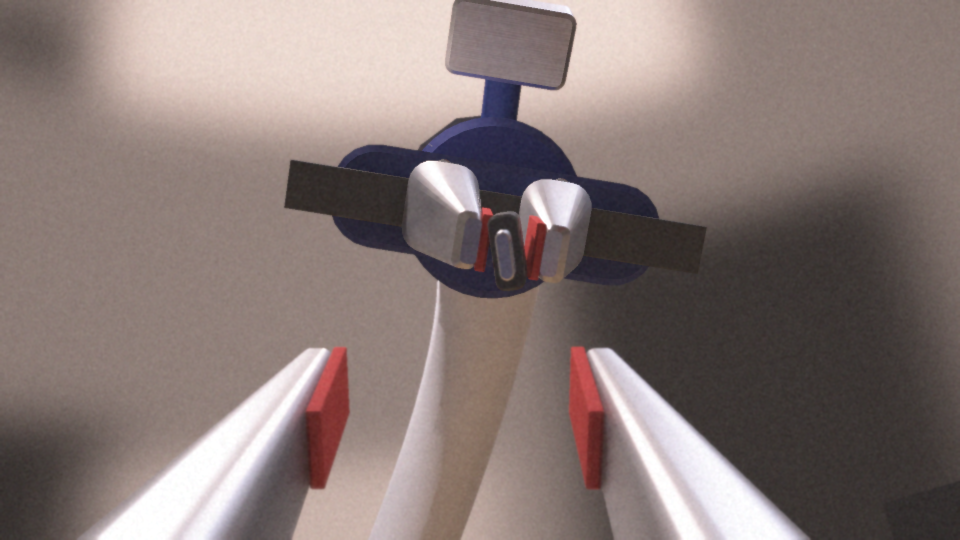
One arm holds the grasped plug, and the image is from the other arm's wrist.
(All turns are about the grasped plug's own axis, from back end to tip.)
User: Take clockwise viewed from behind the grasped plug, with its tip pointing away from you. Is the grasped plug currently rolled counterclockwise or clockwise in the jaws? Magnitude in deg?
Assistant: 17° clockwise

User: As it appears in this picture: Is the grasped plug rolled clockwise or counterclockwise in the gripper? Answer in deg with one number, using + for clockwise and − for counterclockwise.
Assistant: -17

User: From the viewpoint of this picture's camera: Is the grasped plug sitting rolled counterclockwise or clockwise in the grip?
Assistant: counterclockwise
